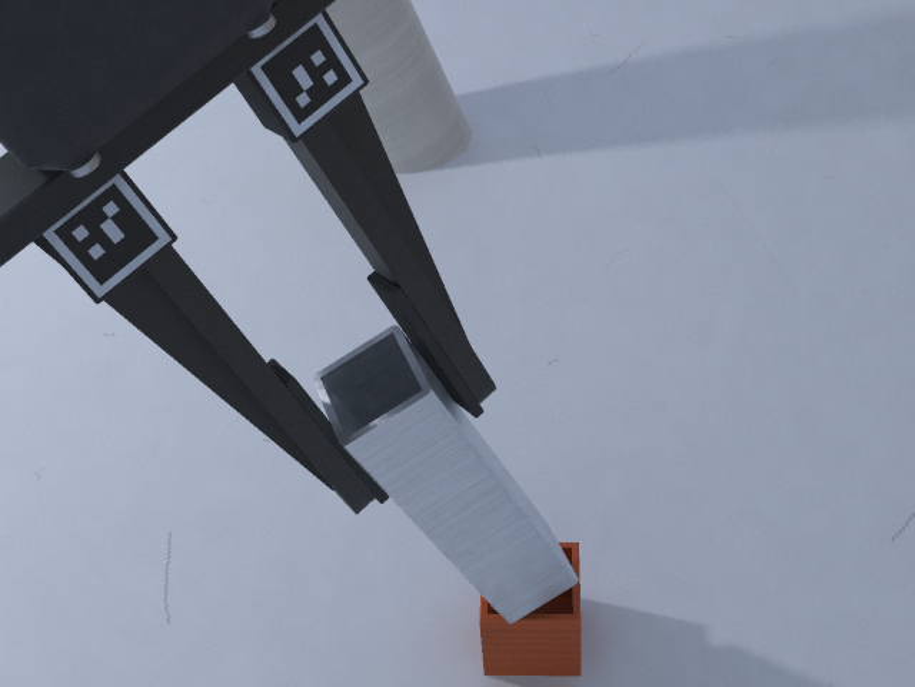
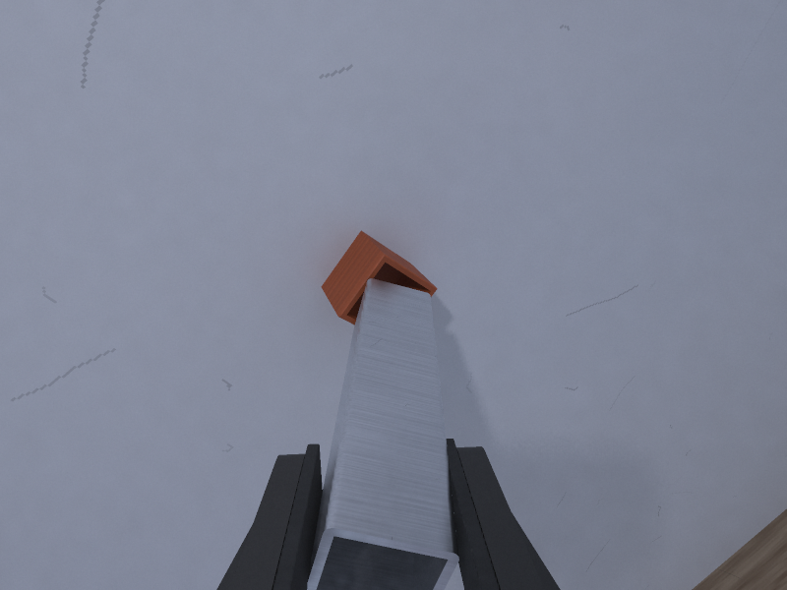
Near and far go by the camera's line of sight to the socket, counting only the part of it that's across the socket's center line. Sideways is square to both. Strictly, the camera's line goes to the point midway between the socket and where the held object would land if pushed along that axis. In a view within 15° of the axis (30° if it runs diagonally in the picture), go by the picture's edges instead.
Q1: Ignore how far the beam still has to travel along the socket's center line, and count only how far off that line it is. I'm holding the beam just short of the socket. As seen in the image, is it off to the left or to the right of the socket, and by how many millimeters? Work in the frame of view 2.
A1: To the left, 1.8 mm
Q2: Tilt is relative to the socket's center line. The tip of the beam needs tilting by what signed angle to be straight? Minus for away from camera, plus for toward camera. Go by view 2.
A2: +14°
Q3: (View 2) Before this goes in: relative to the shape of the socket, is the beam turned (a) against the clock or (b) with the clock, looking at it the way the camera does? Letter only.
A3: a
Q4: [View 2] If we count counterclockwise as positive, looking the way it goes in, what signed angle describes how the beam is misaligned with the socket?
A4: 23°
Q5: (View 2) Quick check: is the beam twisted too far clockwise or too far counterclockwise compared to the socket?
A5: counterclockwise
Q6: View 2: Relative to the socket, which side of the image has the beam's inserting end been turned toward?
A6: Right
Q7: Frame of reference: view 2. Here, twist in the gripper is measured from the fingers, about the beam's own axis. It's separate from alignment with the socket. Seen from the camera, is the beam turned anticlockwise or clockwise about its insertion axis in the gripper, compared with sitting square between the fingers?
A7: Clockwise
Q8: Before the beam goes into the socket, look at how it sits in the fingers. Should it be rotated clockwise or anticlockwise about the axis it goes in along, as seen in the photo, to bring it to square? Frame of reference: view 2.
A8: It should be rotated anticlockwise.
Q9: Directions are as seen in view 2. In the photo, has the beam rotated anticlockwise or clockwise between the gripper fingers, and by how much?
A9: It has rotated 16° clockwise between the fingers.
